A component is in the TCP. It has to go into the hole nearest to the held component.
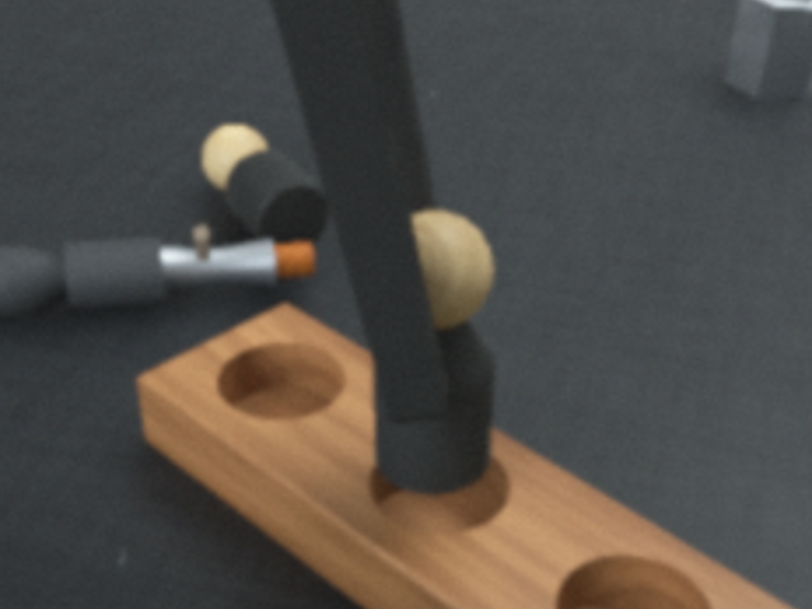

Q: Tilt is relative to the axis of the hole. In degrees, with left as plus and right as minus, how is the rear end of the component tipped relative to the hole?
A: +2.0°
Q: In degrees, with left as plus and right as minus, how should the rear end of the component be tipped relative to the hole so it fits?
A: -2.0°
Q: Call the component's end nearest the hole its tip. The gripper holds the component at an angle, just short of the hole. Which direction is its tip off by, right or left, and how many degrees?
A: Right, 2.0 degrees
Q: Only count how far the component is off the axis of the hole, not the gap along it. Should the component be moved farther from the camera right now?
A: Yes
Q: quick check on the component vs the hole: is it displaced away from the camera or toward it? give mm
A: toward the camera, 1.9 mm
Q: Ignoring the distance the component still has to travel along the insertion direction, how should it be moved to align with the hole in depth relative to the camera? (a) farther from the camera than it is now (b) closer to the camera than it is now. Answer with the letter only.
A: a
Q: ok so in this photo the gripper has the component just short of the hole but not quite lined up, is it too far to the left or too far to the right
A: too far to the left
